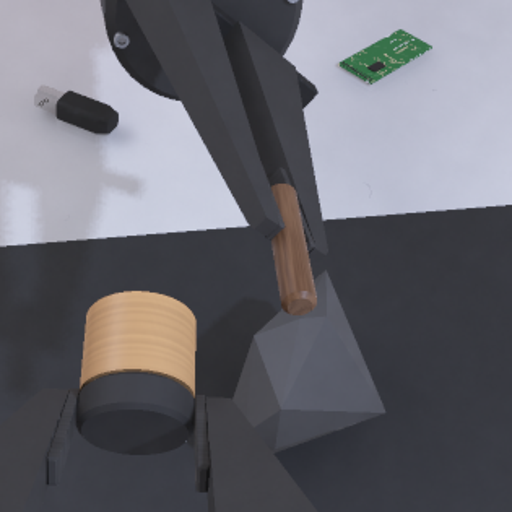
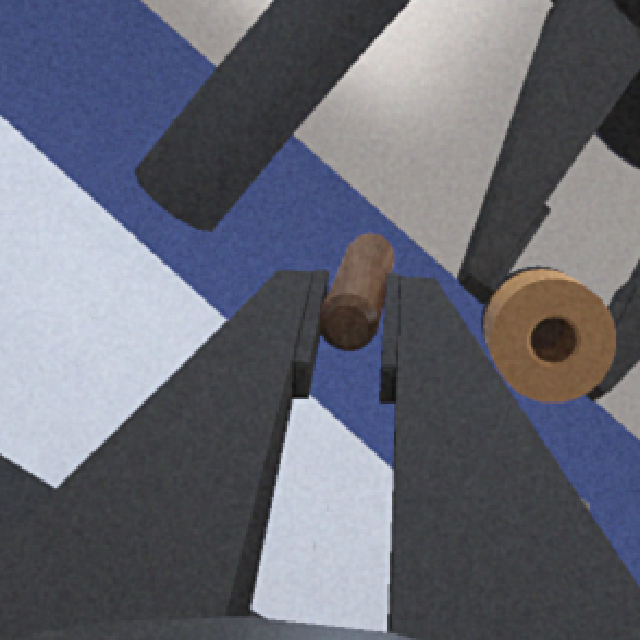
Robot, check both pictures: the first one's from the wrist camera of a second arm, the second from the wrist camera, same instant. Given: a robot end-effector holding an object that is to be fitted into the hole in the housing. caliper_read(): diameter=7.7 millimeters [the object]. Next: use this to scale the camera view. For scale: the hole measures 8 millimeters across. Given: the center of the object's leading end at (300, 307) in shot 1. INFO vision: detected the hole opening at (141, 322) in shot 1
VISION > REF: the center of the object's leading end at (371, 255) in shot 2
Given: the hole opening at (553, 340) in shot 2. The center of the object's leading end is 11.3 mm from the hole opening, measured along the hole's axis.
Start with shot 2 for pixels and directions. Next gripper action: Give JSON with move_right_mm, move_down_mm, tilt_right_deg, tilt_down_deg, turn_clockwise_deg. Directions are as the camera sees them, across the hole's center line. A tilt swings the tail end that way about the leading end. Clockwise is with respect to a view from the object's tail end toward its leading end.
{"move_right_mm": 30.8, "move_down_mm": 15.6, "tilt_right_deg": 3, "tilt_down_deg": -9, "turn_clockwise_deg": 0}

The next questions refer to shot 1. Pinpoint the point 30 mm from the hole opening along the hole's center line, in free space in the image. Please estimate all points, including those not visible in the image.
(147, 203)

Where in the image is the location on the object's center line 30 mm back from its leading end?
(283, 213)

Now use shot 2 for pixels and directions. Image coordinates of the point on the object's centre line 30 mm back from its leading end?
(352, 309)

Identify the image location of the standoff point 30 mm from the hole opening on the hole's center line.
(582, 373)

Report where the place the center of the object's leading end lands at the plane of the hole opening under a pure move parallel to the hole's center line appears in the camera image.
(372, 250)

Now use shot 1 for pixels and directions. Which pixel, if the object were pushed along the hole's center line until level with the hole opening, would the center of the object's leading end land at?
(302, 352)
